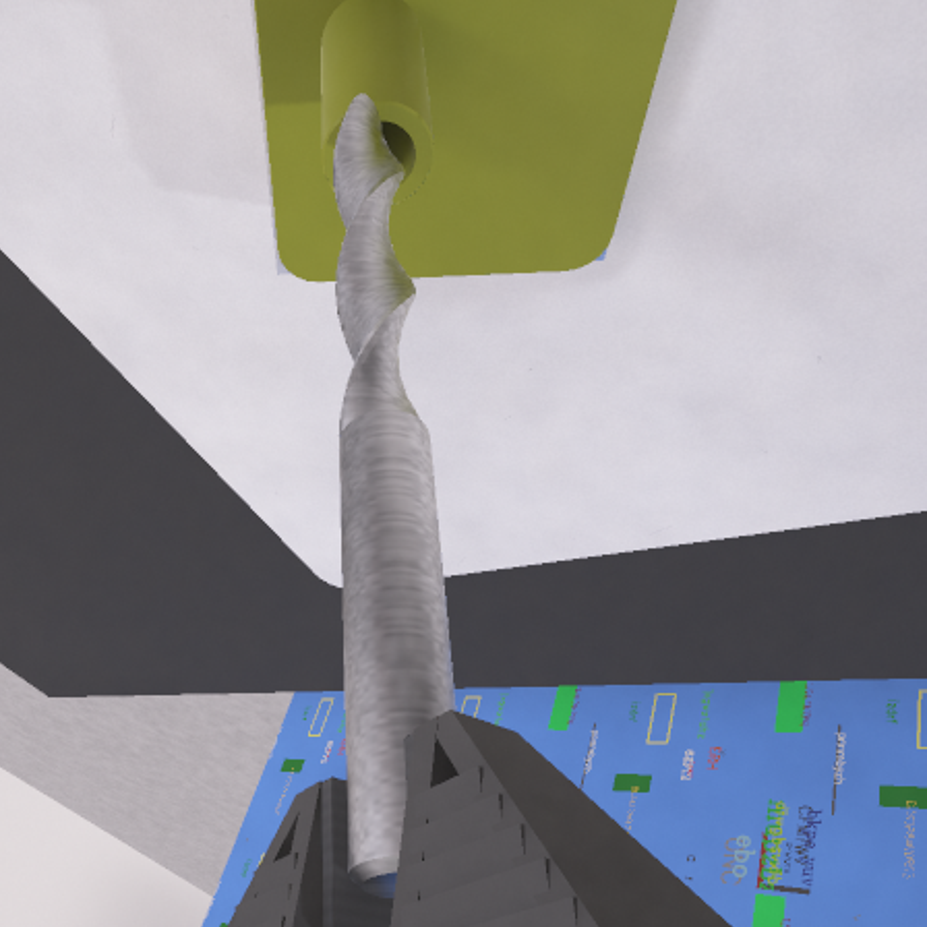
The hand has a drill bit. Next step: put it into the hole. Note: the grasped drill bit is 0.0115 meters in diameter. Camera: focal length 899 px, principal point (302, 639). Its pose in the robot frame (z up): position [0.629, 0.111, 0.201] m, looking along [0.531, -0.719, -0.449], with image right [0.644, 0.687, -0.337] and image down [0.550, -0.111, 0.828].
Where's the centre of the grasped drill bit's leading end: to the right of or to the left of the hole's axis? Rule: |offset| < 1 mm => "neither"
left
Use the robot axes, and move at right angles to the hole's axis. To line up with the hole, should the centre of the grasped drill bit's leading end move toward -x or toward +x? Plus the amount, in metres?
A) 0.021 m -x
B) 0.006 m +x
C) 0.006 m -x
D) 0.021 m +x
B
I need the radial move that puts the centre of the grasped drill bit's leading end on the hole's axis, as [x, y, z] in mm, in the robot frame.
[6.1, -2.5, -0.7]
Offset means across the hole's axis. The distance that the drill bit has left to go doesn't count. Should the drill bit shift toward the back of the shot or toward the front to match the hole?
Toward the back
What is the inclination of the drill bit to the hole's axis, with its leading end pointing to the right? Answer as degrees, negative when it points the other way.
0
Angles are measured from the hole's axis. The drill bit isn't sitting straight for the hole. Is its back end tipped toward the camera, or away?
Toward
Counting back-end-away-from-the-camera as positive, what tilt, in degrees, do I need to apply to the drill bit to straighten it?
2 degrees
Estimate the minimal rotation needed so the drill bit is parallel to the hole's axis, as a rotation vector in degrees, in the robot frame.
[1, 1, -1]
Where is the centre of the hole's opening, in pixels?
(377, 158)
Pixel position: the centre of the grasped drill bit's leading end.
(366, 128)
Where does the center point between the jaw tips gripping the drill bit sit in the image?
(397, 765)
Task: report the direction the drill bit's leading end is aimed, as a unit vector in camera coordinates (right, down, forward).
[0.00, -0.85, 0.52]
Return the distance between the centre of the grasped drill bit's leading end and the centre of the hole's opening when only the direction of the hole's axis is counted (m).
0.001 m
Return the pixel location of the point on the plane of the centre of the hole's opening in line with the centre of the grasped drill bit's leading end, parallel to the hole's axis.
(365, 123)
